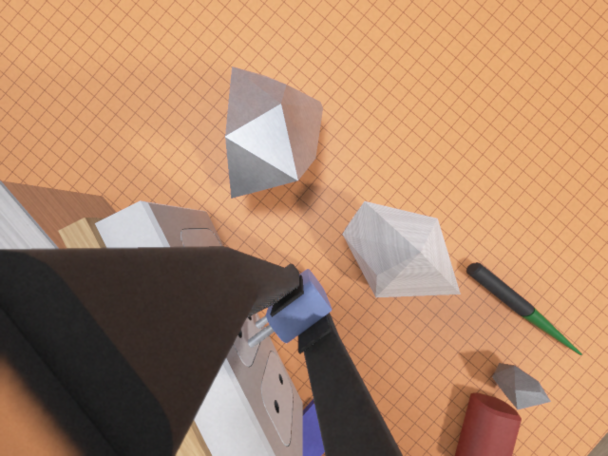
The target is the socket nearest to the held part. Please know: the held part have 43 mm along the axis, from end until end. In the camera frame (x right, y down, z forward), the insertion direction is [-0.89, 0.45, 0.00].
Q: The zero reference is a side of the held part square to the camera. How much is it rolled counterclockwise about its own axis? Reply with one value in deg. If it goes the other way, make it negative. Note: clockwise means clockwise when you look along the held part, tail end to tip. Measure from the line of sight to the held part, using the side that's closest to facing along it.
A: 16
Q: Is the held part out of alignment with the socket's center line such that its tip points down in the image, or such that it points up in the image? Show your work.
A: Tip at (253, 334)
30 mm back along its center line: (299, 300)
If it were straight, that would be at (304, 309)
The difference has a component of 9.8 px up in the image
At about 1.98 px/mm, that's 9.8 / 1.98 = 4.9 mm
Its tail end leans asin(4.9 / 30) = 9° that way, so its tip points down in the image
Answer: down
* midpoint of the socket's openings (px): (244, 323)
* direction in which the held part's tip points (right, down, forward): [-0.81, 0.59, -0.01]
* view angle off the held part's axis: 66°
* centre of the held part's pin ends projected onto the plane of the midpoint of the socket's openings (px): (251, 335)
